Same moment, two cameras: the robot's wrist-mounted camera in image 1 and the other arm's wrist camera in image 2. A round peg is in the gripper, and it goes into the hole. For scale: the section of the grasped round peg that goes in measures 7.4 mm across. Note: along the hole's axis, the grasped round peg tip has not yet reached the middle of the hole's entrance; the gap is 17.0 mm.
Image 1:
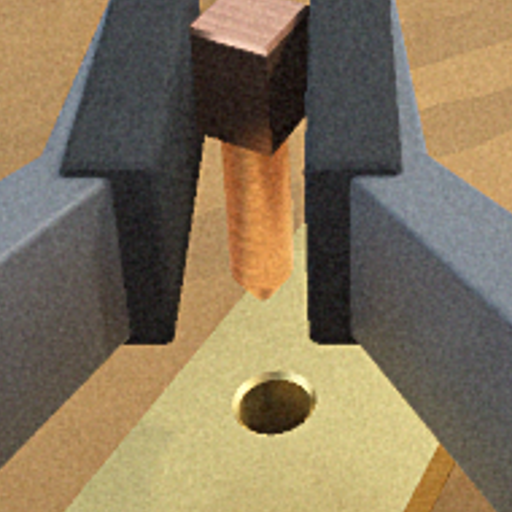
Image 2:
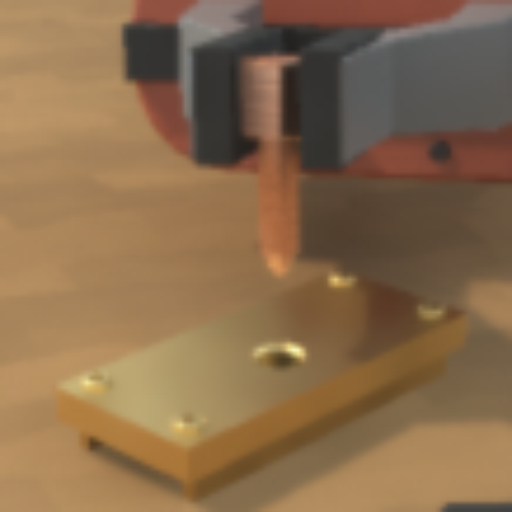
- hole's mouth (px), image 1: (274, 401)
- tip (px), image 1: (263, 293)
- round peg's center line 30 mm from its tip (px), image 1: (252, 86)
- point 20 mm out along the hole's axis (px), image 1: (258, 270)
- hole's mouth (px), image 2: (279, 356)
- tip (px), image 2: (279, 272)
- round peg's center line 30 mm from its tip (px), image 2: (277, 109)
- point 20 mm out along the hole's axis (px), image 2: (281, 258)
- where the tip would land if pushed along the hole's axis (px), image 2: (278, 355)
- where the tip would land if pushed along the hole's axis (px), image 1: (276, 404)

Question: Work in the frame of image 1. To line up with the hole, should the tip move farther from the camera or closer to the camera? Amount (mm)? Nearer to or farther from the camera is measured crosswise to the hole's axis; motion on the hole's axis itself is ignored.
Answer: farther, 0.5 mm

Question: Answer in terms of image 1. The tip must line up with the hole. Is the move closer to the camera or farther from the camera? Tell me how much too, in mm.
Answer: farther, 0.5 mm

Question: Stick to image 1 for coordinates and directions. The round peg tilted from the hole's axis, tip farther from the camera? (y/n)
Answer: yes

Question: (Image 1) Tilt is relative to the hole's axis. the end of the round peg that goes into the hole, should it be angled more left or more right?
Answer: right

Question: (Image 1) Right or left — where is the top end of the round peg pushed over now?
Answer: It is pushed over to the right.

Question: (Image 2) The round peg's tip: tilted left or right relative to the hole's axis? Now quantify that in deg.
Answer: right, 2°

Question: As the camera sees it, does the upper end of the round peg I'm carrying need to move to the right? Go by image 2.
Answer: Yes
